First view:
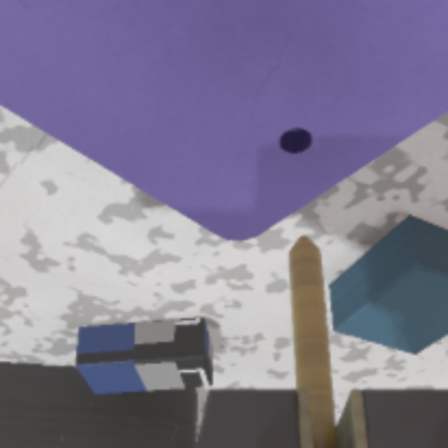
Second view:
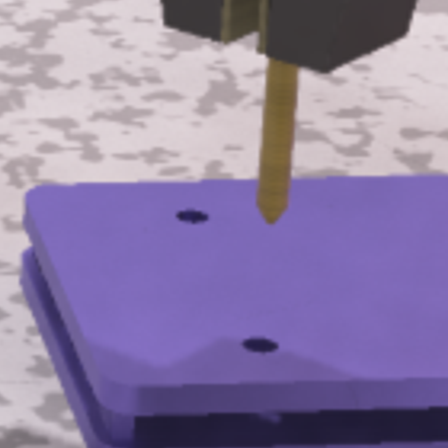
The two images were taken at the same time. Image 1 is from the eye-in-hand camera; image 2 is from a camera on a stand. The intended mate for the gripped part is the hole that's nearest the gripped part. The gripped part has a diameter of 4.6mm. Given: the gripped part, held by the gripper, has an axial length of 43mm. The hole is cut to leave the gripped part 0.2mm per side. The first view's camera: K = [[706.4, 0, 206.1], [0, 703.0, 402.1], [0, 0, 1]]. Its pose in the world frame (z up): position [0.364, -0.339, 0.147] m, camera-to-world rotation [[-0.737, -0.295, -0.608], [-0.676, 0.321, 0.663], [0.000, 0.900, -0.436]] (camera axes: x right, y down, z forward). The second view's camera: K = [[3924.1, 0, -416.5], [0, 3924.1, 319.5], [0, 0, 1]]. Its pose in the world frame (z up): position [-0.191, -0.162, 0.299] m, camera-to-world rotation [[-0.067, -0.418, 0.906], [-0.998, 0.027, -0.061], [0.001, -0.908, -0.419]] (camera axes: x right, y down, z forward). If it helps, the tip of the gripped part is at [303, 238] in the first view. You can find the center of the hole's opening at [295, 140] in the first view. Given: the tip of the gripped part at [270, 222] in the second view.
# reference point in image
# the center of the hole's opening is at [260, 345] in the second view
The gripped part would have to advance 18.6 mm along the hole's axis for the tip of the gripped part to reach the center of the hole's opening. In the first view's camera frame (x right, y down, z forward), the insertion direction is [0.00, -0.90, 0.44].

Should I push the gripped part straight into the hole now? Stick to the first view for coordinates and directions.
Yes. It's lined up and straight, so slide it straight in.
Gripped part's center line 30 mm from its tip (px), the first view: [318, 435]
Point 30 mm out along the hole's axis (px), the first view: [308, 307]
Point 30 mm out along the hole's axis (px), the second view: [276, 147]
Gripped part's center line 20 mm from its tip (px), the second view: [281, 88]
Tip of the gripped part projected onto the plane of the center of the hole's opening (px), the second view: [260, 344]
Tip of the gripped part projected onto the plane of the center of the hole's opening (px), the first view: [295, 139]

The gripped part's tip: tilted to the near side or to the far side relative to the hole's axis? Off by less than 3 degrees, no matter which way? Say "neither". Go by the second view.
neither
